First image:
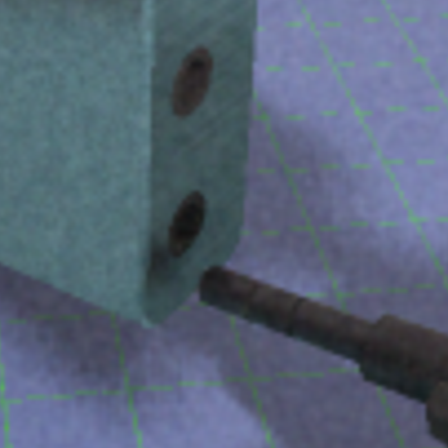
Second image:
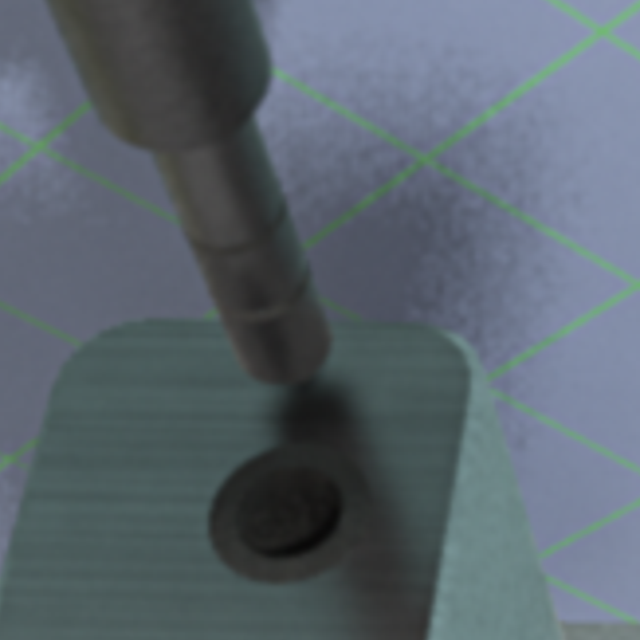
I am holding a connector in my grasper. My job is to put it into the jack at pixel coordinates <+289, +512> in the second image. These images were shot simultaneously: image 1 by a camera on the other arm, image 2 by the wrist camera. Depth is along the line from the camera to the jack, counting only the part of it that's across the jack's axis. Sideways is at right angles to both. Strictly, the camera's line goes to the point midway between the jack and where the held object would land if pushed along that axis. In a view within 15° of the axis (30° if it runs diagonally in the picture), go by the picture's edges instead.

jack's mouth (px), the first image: [186, 224]
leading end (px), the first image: [205, 282]
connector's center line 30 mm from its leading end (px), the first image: [378, 347]
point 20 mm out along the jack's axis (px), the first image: [303, 270]
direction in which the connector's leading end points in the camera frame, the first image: [-0.79, -0.28, 0.54]
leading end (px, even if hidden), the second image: [287, 350]
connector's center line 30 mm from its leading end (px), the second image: [181, 77]
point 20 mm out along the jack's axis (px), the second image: [210, 329]
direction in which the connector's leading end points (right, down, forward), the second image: [0.03, 0.49, 0.87]
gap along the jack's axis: 3.0 mm
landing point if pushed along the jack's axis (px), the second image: [297, 377]
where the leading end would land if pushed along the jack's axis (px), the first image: [189, 275]

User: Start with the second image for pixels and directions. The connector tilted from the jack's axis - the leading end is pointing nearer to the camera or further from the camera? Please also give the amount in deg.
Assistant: further, 6°

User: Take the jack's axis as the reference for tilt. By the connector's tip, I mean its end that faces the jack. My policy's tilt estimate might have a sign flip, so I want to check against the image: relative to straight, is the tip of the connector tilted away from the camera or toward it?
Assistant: The tip is tilted away from the camera.

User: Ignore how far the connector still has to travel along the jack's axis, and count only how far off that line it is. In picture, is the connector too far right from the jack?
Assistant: Yes

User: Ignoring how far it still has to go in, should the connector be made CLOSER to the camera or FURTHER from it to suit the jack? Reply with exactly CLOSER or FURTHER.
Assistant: CLOSER
